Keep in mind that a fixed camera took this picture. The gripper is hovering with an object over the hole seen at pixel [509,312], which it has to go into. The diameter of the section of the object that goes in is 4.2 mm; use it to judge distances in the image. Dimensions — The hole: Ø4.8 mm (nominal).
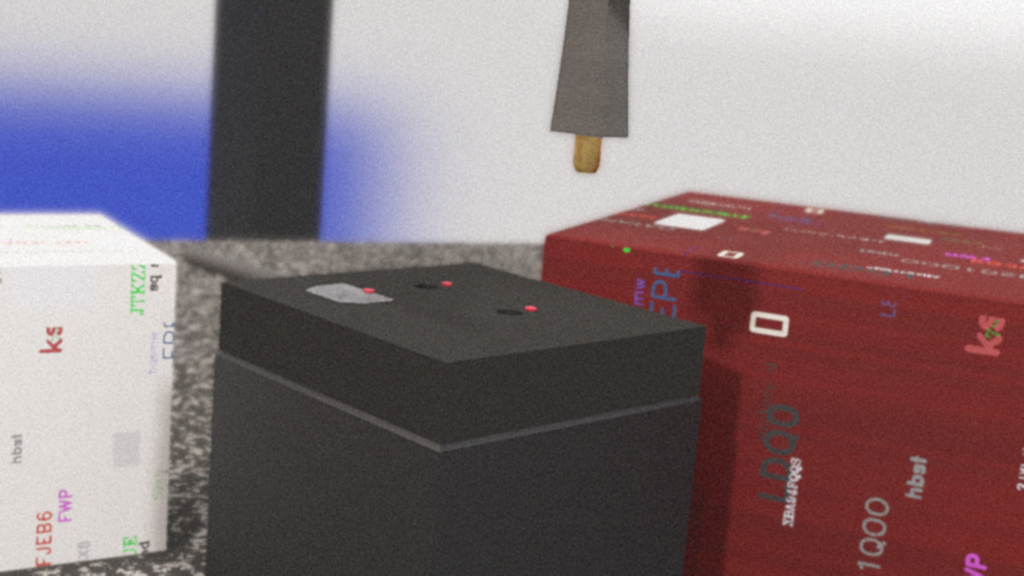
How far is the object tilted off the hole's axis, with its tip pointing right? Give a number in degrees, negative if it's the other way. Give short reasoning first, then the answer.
Tip at (585, 172)
20 mm back along its center line: (596, 39)
If it were straight, that would be at (598, 39)
The difference has a component of 1.8 px left
At about 6.71 px/mm, that's 1.8 / 6.71 = 0.3 mm
Its upper end leans asin(0.3 / 20) = 1° that way, so its tip points right
Answer: +1
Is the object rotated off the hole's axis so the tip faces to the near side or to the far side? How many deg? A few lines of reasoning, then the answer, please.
If it were straight, the object would be seen about 84° from end-on
It's seen about 86° from end-on
Its upper end leans 86 - 84 = 2° to the far side, so its tip points to the near side
Answer: 2° to the near side
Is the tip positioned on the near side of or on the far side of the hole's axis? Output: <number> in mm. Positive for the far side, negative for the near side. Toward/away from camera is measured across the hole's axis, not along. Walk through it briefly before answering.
Tip at (585, 172), hole at (509, 312)
Gap along the axis ≈ 29.6 mm
Pushed straight in, it lands at (568, 362)
Its miss has a component of 44.1 px to the near side
Scale that way ≈ 1.32 px/mm
Offset = 44.1 / 1.32 = 33.4 mm
Answer: -33.4
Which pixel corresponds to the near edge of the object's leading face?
(585, 173)
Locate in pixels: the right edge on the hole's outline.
(523, 313)
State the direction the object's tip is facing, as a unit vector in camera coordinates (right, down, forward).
[-0.07, 0.98, 0.16]
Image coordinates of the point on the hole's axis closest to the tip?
(523, 147)
